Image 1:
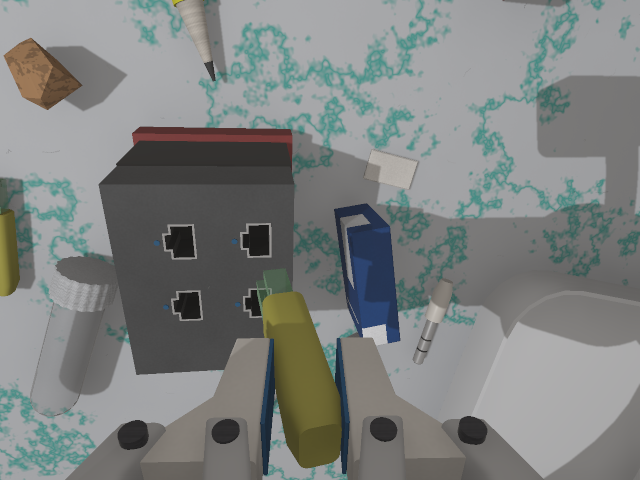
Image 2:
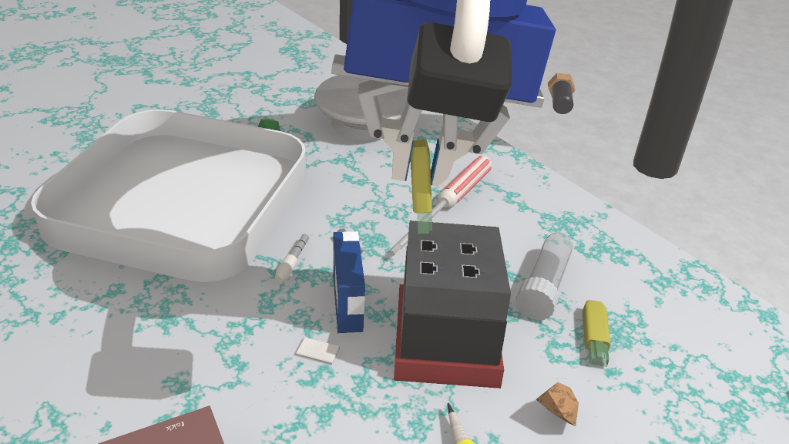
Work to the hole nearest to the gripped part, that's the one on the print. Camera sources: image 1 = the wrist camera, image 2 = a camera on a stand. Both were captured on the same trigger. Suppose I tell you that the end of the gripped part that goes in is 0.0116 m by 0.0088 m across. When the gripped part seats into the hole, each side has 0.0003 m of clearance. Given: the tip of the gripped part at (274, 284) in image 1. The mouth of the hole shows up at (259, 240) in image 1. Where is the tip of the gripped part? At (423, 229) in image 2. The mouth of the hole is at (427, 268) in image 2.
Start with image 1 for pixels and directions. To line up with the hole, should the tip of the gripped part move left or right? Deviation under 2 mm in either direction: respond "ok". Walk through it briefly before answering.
Tip at (274, 284), hole at (259, 240)
Gap along the axis ≈ 26.6 mm
Pushed straight in, it lands at (272, 244)
Its miss has a component of 12.9 px right
Scale that way ≈ 2.8 px/mm
Offset = 12.9 / 2.8 = 4.6 mm
=> left
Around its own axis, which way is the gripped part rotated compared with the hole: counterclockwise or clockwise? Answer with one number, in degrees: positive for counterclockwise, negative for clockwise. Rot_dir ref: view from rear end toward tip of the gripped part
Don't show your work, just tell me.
1
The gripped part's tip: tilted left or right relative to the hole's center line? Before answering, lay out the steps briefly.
Tip at (274, 284)
50 mm back along its center line: (312, 420)
If it were straight, that would be at (283, 419)
The difference has a component of 29.6 px right
At about 4.9 px/mm, that's 29.6 / 4.9 = 6.0 mm
Its rear end leans asin(6.0 / 50) = 7° that way, so its tip points left
=> left
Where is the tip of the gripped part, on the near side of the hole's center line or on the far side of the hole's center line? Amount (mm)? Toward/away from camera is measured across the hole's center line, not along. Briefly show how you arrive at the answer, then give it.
Image 1: tip at (274, 284), hole at (259, 240)
Image 2: tip at (423, 229), hole at (427, 268)
Let g be the gap along the axis, d the offset away from image 1's camera, and s the offset to the right in image 1
s ≈ 4.6 mm
In image 1 it looks 13.6 mm out along the axis: 0.45 g + 0.89 d - 0.03 s = 13.6
In image 2 it looks 23.2 mm out along the axis: 0.84 g + 0.54 d - 0.04 s = 23.2
Solving: g = 26.5 mm, d = 2.0 mm
=> 2.0 mm to the far side
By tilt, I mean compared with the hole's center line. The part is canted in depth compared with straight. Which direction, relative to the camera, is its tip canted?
Toward the camera
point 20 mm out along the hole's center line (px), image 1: (259, 269)
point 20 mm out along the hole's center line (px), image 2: (430, 240)
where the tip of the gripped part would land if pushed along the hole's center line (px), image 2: (419, 266)
